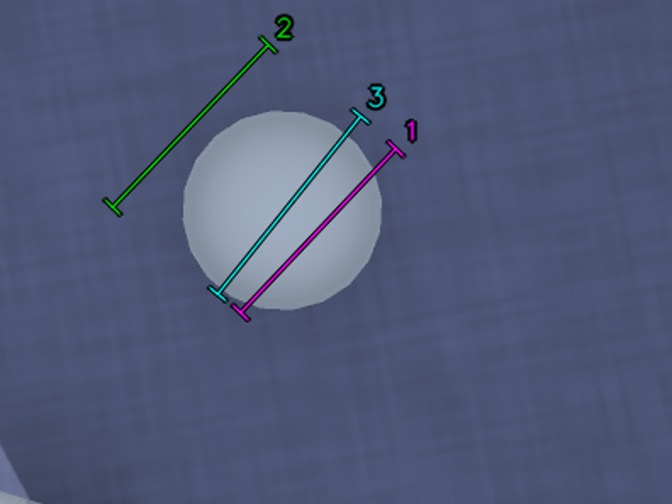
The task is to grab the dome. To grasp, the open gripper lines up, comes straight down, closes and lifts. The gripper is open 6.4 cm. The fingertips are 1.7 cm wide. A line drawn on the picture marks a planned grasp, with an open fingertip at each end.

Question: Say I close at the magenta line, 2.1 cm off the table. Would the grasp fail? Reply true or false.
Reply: true
